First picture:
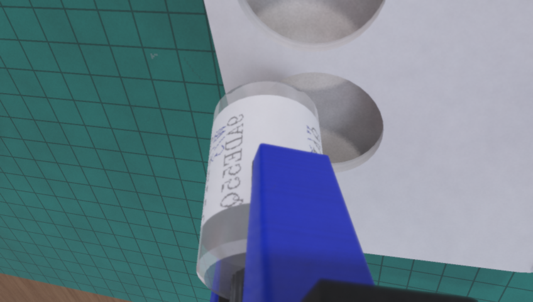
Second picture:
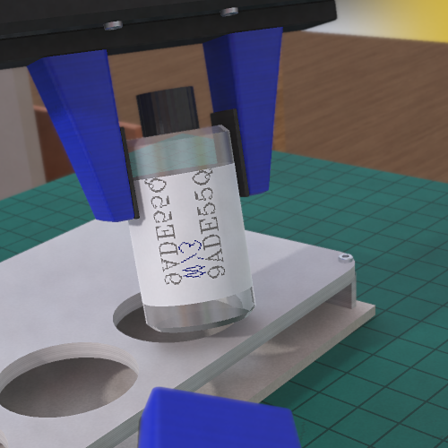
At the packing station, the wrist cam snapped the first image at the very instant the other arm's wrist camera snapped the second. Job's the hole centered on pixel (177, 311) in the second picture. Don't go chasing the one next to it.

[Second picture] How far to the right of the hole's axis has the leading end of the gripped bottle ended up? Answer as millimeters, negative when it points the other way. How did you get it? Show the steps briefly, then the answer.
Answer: Leading end at (201, 319), hole at (177, 311)
Gap along the axis ≈ 4.2 mm
Pushed straight in, it lands at (203, 331)
Its miss has a component of 23.2 px to the right
Scale that way ≈ 3.22 px/mm
Offset = 23.2 / 3.22 = 7.2 mm
Answer: +7.2
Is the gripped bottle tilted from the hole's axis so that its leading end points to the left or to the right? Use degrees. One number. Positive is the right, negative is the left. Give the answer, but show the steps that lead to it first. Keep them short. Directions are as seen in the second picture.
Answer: Leading end at (201, 319)
50 mm back along its center line: (174, 153)
If it were straight, that would be at (187, 159)
The difference has a component of 11.5 px to the left
At about 3.52 px/mm, that's 11.5 / 3.52 = 3.3 mm
Its back end leans asin(3.3 / 50) = 4° that way, so its leading end points to the right
Answer: +4
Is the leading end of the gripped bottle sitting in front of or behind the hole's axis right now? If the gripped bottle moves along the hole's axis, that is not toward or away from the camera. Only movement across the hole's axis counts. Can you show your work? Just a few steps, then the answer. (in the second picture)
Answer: The second picture: leading end at (201, 319), hole at (177, 311)
The first picture: leading end at (266, 116), hole at (318, 127)
Let g be the gap along the axis, d the offset away from the second picture's camera, and s the offset to the right in the second picture
s ≈ 7.2 mm
In the second picture it looks -3.3 mm out along the axis: 0.9 g + 0.44 d - 0.01 s = -3.3
In the first picture it looks -17.2 mm across the axis (right is positive): 0.85 d - 0.53 s = -17.2
Solving: g = 4.1 mm, d = -15.7 mm
Answer: in front
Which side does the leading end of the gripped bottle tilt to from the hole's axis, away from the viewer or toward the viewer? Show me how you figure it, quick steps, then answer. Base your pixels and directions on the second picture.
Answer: If it were straight, the gripped bottle would be seen about 63° from end-on
It's seen about 78° from end-on
Its back end leans 78 - 63 = 15° away from the viewer, so its leading end points toward the viewer
Answer: toward
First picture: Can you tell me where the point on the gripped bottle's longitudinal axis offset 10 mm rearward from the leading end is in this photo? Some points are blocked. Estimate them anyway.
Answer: (266, 139)
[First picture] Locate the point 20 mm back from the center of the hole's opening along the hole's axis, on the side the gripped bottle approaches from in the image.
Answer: (307, 168)
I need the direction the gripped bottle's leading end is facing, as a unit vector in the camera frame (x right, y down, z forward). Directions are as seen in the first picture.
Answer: [0.00, -0.75, 0.66]
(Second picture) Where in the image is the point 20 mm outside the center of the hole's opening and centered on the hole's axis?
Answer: (171, 253)
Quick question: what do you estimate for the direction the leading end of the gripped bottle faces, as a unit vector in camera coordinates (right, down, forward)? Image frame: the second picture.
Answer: [0.16, 0.97, 0.21]
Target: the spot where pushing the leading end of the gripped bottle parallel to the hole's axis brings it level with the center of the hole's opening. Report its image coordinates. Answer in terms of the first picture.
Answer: (269, 109)
